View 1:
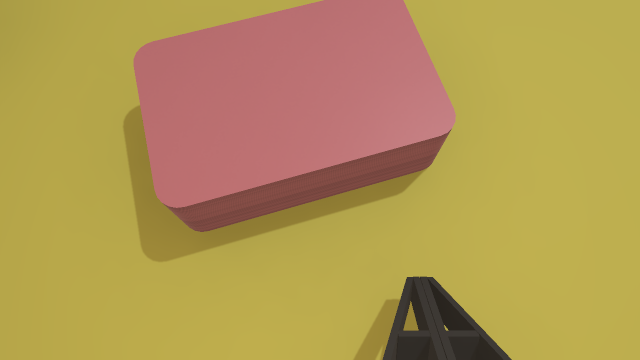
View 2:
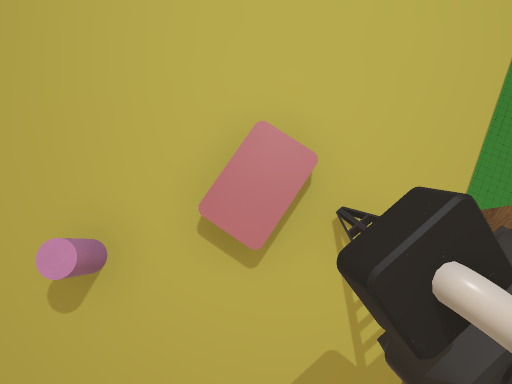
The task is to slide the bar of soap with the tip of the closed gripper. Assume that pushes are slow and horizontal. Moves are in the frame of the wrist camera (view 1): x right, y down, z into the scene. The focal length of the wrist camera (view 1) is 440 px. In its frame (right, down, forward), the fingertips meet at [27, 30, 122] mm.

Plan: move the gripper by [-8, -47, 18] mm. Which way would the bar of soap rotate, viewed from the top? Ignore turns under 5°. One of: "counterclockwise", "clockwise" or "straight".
counterclockwise
